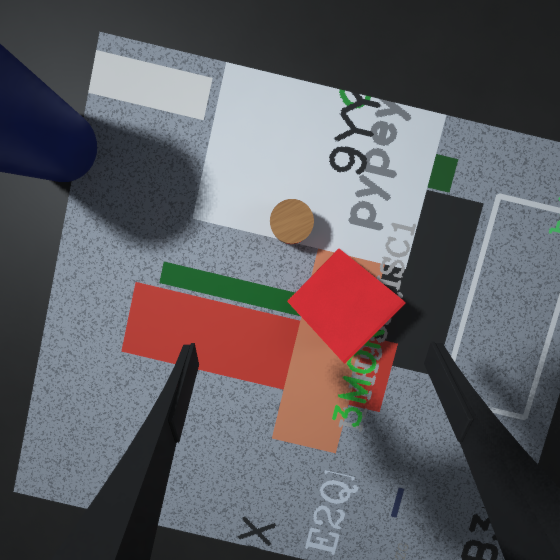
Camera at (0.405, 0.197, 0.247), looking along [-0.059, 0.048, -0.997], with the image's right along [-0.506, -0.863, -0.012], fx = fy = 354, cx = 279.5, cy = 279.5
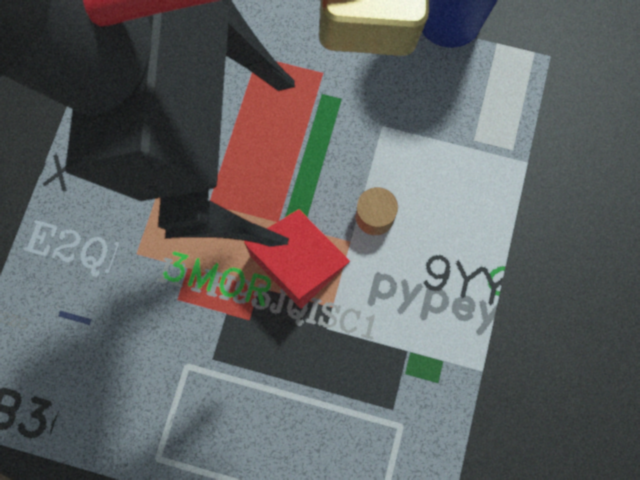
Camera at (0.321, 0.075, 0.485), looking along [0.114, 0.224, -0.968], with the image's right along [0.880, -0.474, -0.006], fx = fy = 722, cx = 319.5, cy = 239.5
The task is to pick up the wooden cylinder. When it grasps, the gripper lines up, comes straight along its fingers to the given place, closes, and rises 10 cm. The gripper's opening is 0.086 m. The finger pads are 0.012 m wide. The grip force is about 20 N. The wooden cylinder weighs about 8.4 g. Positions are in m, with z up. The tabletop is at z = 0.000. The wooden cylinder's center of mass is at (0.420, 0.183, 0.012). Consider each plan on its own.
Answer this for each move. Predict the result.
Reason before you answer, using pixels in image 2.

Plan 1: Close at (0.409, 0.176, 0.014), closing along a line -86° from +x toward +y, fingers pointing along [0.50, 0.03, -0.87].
Open fingertips: (332, 176) and (402, 280)
Their height above the table: 0.014 m
Way in: clear.
The fingers overlap it by 0.009 m from their tips.
They meet a corner or a slope.
That's too steep for friction to hold.
Answer: It slips out as the fingers close.

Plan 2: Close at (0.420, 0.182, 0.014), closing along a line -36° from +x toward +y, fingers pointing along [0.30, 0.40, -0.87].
Open fingertips: (314, 204) and (439, 220)
Their height above the table: 0.014 m
Way in: clear.
The fingers overlap it by 0.014 m from their tips.
Width at the pads: 0.026 m
Once gripped, the pads press on it head-on.
Weight: about 8.4 g
Center of mass: (376, 211)
The pads can hold that.
Answer: It's held firmly, and lifts cleanly.

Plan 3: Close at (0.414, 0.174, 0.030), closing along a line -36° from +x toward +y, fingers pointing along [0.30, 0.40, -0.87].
Open fingertips: (311, 211) and (442, 228)
Their height above the table: 0.030 m
Way in: clear.
Between the pads: nothing. They close 0.004 m short of it.
Answer: The fingers miss it, and close on air.

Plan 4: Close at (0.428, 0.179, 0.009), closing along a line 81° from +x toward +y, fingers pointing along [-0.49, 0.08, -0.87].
Open fingertips: (367, 157) and (411, 270)
Their height above the table: 0.009 m
Way in: clear.
The fingers overlap it by 0.015 m from their tips.
Width at the pads: 0.026 m
Once gripped, the pads press on it about 20° from head-on.
Weight: about 8.4 g
Center of mass: (376, 211)
The pads can hold that.
Answer: It's held firmly, and lifts cleanly.

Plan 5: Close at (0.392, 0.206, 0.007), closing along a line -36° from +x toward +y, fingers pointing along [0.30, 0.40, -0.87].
Open fingertips: (262, 196) and (385, 212)
Their height above the table: 0.007 m
Way in: a finger hits the wooden cylinder at (385, 224).
Answer: A finger hits the wooden cylinder on the way in.

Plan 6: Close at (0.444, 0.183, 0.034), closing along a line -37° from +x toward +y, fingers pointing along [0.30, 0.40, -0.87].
Open fingertips: (345, 177) and (475, 195)
Their height above the table: 0.034 m
Way in: clear.
Between the pads: nothing. They close 0.008 m short of it.
Answer: The fingers miss it, and close on air.
